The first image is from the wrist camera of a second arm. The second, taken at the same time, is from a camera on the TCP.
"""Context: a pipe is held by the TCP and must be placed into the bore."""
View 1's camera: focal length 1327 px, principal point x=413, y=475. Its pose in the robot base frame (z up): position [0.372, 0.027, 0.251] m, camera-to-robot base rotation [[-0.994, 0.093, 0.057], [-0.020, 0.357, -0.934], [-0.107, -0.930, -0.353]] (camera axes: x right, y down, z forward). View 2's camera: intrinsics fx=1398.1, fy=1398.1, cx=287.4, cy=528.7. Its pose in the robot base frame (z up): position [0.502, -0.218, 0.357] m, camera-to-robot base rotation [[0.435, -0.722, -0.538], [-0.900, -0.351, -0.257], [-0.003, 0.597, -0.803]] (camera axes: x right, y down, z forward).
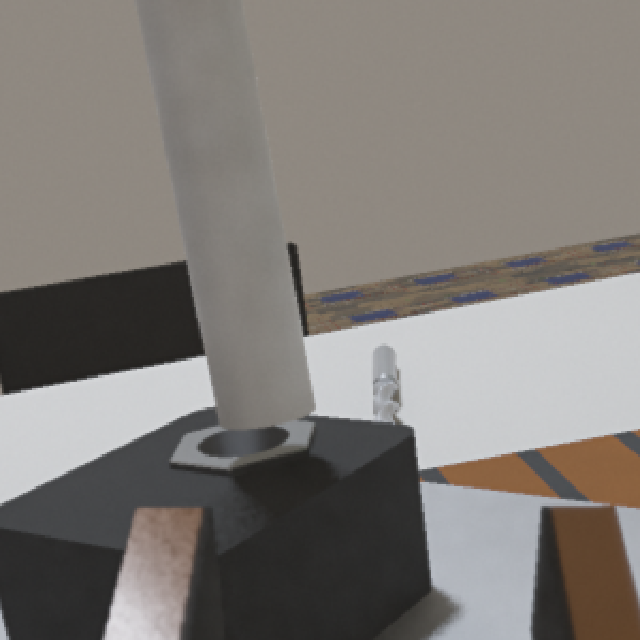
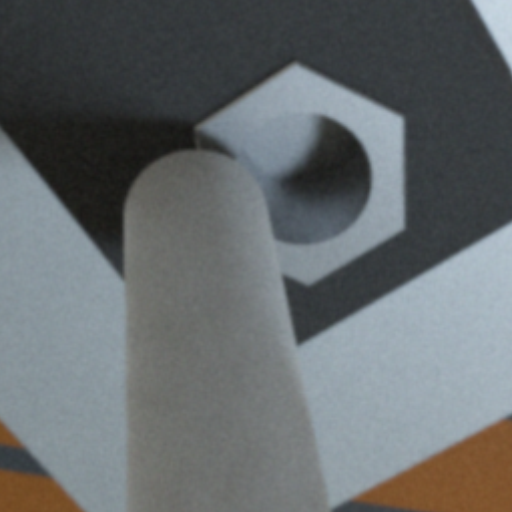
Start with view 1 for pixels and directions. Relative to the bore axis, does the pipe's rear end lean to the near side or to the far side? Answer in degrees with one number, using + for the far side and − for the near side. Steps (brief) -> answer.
If it were straight, the pipe would be seen about 73° from end-on
It's seen about 78° from end-on
Its rear end leans 78 - 73 = 5° to the far side, so its tip points to the near side
Answer: 5
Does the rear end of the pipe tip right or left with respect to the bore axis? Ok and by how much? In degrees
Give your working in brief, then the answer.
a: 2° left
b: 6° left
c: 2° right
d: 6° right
Tip at x=267, y=416
50 mm back along its center line: x=223, y=180
If it were straight, that would be at x=231, y=181
The difference has a component of 8.2 px left
At about 4.96 px/mm, that's 8.2 / 4.96 = 1.7 mm
Its rear end leans asin(1.7 / 50) = 2° that way, so its tip points right
Answer: a
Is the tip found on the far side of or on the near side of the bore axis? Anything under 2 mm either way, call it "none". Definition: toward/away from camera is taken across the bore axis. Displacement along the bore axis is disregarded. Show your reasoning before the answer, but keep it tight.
View 1: tip at x=267, y=416, bore at x=243, y=440
View 2: tip at x=196, y=219, bore at x=302, y=180
Let g be the gap along the axis, d the offset away from view 1's camera, and s the offset to the right in view 1
s ≈ 6.1 mm
In view 1 it looks 4.4 mm out along the axis: 0.95 g + 0.31 d = 4.4
In view 2 it looks -15.7 mm across the axis (right is positive): 0.96 d - 0.29 s = -15.7
Solving: g = 9.4 mm, d = -14.5 mm
Answer: near side
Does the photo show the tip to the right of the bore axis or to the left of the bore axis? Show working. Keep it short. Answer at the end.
Tip at x=267, y=416, bore at x=243, y=440
Gap along the axis ≈ 9.4 mm
Pushed straight in, it lands at x=274, y=457
Its miss has a component of 27.7 px right
Scale that way ≈ 4.54 px/mm
Offset = 27.7 / 4.54 = 6.1 mm
Answer: right
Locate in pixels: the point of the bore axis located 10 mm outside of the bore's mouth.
x=236, y=398
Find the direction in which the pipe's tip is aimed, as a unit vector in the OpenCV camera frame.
[0.15, 0.95, 0.27]
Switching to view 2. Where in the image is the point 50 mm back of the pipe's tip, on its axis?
x=215, y=393
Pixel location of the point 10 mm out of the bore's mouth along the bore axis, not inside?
x=303, y=207
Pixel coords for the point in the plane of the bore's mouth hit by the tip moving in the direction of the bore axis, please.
x=199, y=193
